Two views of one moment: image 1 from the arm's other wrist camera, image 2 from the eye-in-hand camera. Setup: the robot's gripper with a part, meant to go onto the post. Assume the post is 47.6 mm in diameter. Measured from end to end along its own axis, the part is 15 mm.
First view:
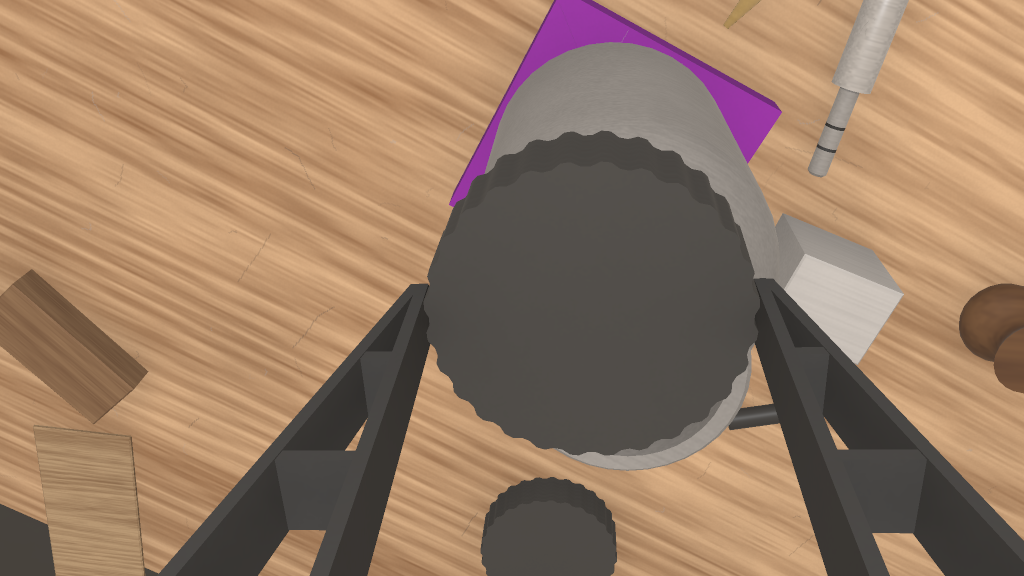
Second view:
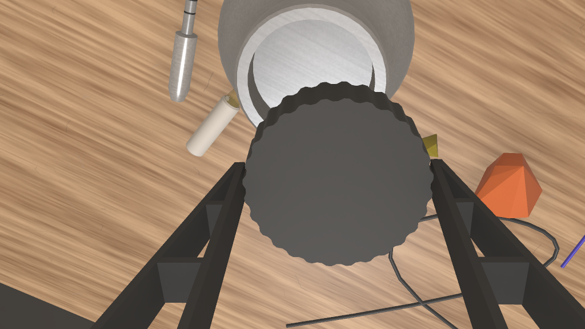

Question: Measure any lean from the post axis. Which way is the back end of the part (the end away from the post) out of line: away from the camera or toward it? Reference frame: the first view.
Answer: Away from the camera

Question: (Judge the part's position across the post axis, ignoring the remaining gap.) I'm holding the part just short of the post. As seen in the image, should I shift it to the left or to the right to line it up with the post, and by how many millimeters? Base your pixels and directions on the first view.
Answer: To the right, 6.0 mm

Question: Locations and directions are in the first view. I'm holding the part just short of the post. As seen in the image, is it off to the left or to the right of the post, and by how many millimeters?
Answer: To the left, 6.0 mm

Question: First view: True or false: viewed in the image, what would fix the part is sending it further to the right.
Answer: True

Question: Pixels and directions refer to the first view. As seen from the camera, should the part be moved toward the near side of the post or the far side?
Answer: far

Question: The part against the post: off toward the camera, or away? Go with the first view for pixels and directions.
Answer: toward the camera
